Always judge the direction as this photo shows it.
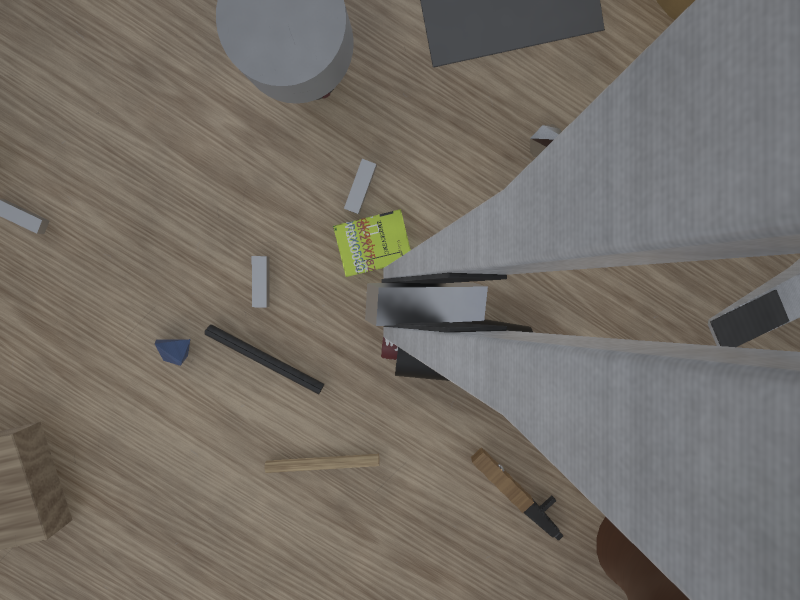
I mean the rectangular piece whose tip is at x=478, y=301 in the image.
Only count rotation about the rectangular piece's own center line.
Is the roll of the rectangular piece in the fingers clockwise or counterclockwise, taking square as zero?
clockwise

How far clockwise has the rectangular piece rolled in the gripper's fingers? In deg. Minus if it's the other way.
11
